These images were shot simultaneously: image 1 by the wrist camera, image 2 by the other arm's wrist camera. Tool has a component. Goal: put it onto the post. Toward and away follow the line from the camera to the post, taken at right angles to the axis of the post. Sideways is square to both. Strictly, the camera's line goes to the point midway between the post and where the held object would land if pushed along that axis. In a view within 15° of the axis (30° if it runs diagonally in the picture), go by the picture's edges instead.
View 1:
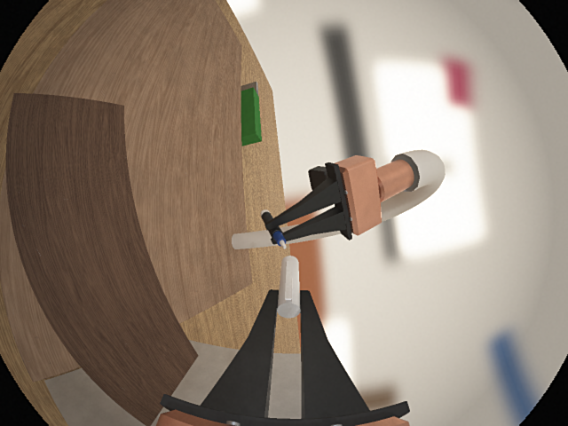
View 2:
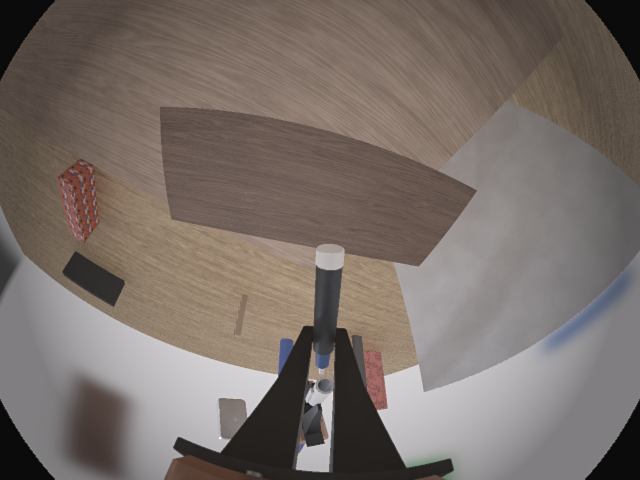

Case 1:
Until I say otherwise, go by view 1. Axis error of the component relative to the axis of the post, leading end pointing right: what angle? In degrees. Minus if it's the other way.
16.5
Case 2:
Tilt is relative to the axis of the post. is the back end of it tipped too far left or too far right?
left
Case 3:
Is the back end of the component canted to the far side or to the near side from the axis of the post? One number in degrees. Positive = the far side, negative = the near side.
-9.6
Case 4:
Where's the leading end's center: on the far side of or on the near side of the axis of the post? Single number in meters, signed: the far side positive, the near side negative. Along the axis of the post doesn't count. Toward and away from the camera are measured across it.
0.0032
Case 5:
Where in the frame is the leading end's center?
(289, 262)
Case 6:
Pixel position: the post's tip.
(284, 247)
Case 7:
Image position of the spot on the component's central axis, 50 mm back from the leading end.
(288, 304)
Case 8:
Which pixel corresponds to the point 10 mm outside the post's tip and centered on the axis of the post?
(288, 252)
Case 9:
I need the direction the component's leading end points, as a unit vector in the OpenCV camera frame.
[0.04, -0.33, 0.94]
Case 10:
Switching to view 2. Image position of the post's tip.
(321, 372)
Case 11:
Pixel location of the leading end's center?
(325, 385)
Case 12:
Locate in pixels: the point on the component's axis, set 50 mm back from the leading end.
(316, 398)
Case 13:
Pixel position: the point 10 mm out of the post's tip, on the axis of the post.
(320, 380)
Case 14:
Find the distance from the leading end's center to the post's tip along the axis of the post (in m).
0.0193 m
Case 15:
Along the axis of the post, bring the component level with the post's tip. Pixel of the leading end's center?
(326, 370)
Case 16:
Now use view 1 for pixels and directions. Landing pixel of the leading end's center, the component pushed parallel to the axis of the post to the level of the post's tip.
(283, 251)
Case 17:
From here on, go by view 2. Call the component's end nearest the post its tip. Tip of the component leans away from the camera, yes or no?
No
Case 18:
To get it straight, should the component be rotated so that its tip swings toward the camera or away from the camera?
Away from the camera
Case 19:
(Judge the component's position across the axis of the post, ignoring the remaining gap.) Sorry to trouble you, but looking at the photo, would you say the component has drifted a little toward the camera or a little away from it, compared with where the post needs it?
away
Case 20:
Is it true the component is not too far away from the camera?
No
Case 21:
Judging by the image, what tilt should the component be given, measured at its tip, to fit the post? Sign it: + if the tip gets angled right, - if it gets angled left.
-7.4°
